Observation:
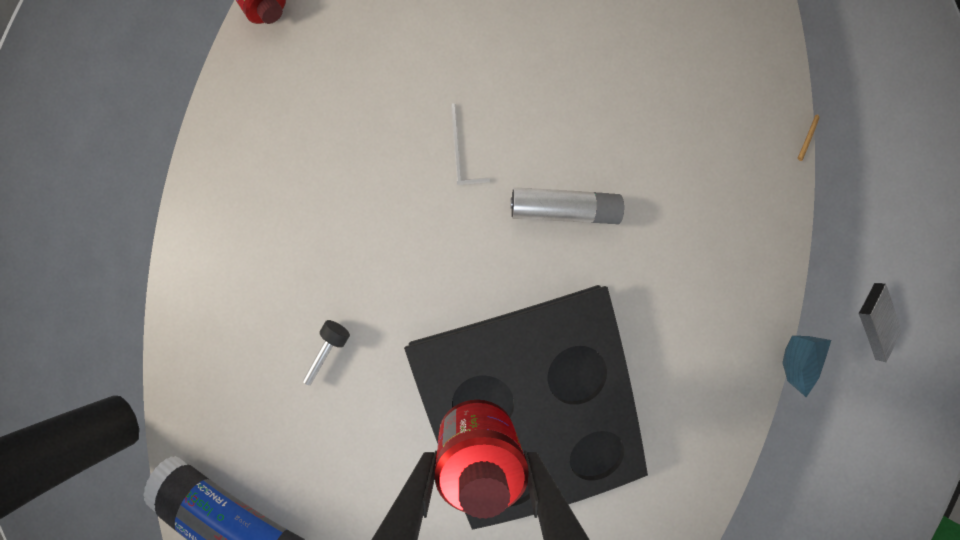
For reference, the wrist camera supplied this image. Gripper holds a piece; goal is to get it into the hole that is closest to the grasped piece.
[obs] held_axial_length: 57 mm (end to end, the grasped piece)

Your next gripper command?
Swing the piece's rear end 3° to the left, pivoting on its leading end. Move the piece 3 mm to the right and 2 mm further from the camera. Then guide it straight in.
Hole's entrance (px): (483, 404)
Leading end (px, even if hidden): (476, 432)
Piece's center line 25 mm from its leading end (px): (479, 456)
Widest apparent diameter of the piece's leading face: 65 px
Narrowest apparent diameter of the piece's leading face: 57 px
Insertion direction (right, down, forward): [0.00, 0.00, 1.00]
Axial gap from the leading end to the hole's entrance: 42 mm
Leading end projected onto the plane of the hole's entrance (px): (477, 401)
